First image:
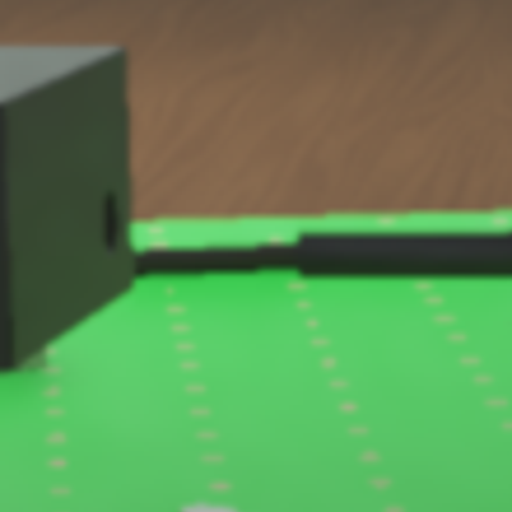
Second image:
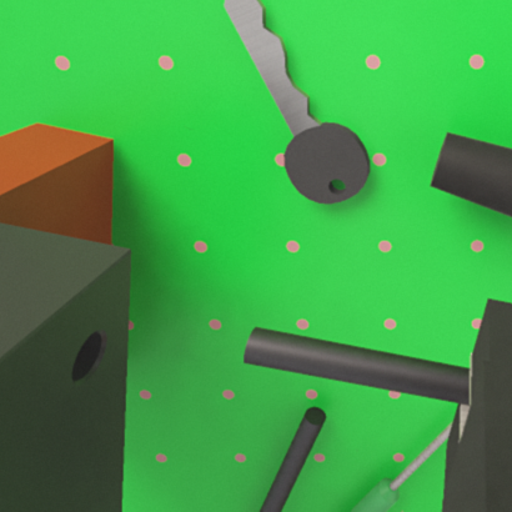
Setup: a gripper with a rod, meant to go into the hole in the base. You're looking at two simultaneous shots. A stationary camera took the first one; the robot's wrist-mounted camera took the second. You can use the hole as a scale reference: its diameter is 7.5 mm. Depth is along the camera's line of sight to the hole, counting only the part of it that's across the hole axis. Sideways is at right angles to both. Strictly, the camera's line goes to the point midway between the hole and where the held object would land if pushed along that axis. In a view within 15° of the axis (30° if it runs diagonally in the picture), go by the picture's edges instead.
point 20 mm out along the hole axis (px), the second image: [214, 379]
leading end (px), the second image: [250, 344]
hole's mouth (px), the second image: [90, 356]
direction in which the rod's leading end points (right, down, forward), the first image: [-0.94, 0.02, 0.35]
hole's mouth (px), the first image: [110, 221]
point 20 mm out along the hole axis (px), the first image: [264, 222]
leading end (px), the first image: [299, 254]
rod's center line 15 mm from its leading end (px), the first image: [416, 255]
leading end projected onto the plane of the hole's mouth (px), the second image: [109, 317]
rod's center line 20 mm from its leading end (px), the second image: [366, 366]
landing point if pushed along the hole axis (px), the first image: [118, 253]
